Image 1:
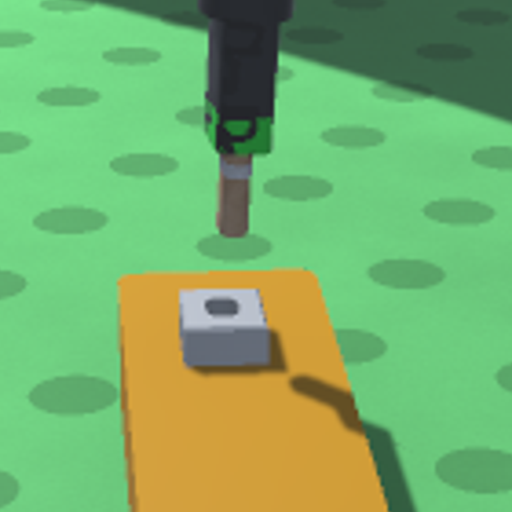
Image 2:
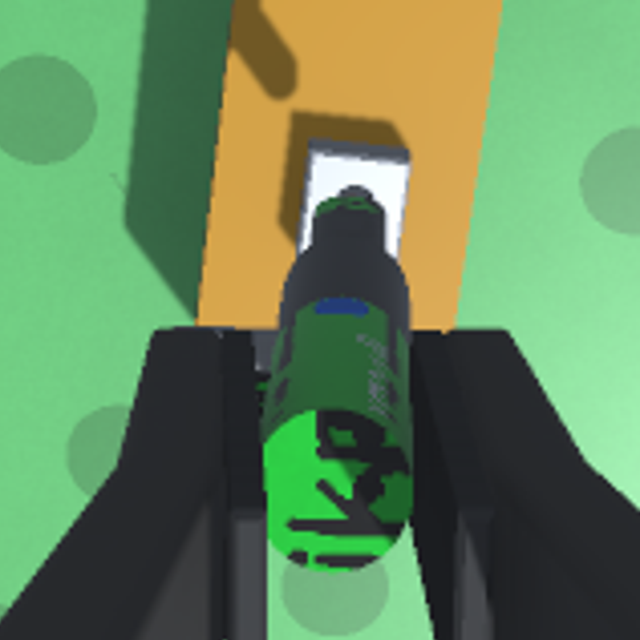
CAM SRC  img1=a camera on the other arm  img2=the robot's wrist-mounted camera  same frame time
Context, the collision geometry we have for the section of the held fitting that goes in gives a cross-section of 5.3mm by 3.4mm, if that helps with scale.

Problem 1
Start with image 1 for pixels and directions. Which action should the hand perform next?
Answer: Tilt the held fitting's tail end 3° to the left, pivoting on its leading end. Turn it 6° clockwise, as seen from its tail end. Shift the held fitting 1 mm to the left and 2 mm away from the viewer. Then push it straight in.

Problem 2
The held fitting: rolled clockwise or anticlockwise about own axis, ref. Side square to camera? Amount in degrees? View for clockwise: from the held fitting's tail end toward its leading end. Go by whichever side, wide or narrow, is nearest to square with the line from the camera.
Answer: Hard to tell from this view: probably between 6° clockwise and 33° anticlockwise. A closer look or another angle would help.
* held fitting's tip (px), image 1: (231, 229)
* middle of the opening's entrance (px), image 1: (222, 307)
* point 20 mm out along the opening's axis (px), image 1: (222, 152)
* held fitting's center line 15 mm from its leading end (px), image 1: (239, 110)
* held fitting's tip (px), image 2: (351, 221)
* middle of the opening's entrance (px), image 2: (353, 213)
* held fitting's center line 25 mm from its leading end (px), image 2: (346, 296)
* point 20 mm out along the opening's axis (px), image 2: (361, 274)
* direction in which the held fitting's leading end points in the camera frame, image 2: [0.08, -0.25, 0.97]
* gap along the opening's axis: 11 mm
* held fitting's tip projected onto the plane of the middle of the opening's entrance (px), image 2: (347, 189)
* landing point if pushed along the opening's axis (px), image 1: (231, 314)

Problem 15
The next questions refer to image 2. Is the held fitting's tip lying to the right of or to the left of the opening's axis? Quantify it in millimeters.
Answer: 0 mm
